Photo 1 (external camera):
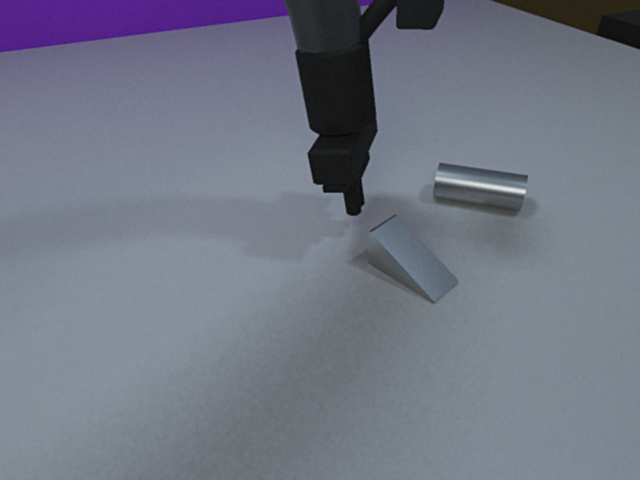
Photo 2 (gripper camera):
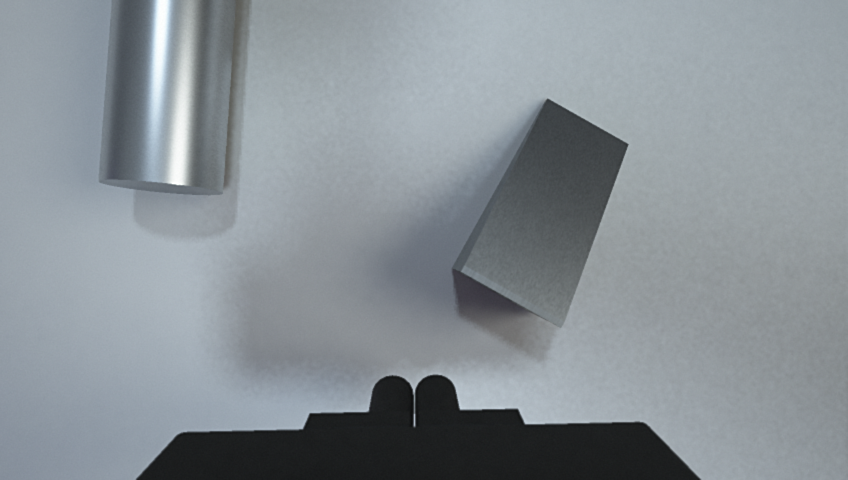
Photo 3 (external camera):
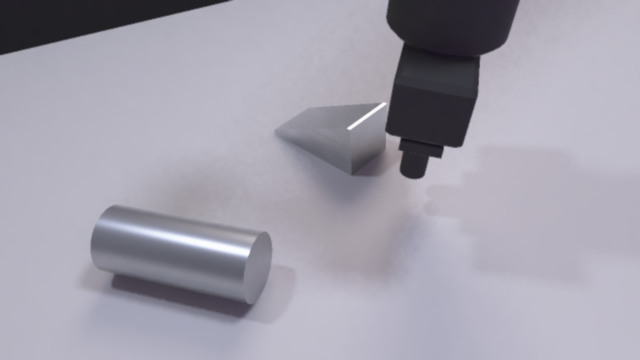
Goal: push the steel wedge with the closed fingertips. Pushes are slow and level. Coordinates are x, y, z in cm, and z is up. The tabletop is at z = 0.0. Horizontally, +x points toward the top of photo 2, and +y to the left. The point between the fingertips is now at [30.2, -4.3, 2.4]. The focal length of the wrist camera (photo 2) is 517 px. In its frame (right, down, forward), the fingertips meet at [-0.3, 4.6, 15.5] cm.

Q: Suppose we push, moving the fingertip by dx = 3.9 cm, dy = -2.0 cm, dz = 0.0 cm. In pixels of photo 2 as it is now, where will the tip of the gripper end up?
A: [480, 264]

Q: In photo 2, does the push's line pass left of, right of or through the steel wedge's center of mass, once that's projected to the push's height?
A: Left of it

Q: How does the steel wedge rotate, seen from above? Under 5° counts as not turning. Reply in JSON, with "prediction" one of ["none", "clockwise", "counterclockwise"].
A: {"prediction": "clockwise"}

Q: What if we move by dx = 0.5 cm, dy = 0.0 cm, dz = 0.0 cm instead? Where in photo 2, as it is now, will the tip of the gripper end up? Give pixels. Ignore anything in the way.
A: [414, 378]

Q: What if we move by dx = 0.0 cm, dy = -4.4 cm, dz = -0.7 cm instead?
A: [553, 388]

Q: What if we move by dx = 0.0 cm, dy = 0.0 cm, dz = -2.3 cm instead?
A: [413, 376]
